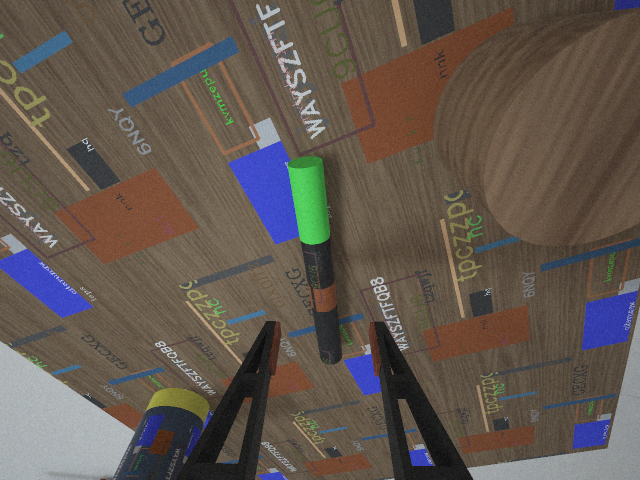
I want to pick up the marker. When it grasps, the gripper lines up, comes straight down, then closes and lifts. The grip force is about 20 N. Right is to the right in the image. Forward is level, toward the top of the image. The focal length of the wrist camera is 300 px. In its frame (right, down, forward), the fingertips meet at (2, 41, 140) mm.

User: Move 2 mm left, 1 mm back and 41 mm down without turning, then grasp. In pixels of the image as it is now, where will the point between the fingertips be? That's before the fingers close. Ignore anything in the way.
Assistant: (321, 272)

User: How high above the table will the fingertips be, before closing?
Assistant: 7 mm

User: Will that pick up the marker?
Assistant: Yes

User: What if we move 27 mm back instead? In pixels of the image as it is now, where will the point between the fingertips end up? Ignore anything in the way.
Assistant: (324, 362)
